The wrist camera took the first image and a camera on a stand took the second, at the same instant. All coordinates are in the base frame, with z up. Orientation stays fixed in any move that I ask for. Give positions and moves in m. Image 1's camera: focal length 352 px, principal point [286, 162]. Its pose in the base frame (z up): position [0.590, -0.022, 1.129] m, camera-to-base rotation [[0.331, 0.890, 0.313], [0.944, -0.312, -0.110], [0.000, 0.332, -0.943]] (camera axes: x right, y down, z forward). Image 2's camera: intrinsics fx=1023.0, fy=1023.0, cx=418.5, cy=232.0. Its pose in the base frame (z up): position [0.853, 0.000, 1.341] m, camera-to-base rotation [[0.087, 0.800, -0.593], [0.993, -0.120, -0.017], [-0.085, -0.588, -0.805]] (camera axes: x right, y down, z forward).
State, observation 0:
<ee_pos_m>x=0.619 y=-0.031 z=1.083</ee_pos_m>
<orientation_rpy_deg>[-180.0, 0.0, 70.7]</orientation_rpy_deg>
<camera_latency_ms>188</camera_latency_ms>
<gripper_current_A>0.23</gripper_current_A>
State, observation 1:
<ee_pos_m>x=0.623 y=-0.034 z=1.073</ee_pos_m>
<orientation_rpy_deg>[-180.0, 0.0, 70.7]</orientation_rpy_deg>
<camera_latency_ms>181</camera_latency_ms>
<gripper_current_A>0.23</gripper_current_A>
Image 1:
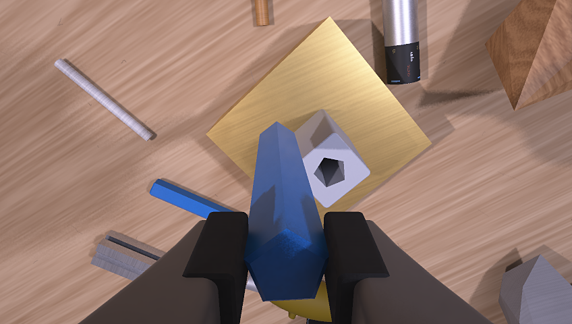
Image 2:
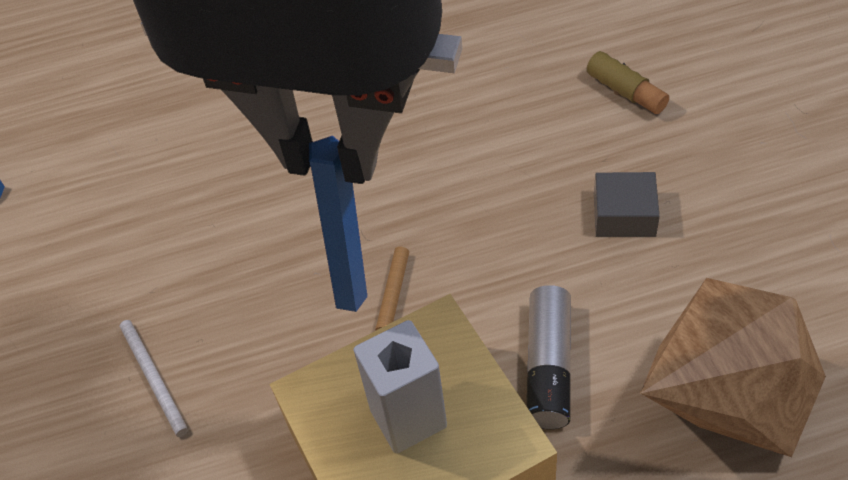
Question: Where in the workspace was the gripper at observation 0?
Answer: x=0.619 y=-0.031 z=1.083
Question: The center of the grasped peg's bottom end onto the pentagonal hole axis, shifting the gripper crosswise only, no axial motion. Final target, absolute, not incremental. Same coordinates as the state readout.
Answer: x=0.647 y=-0.018 z=1.073
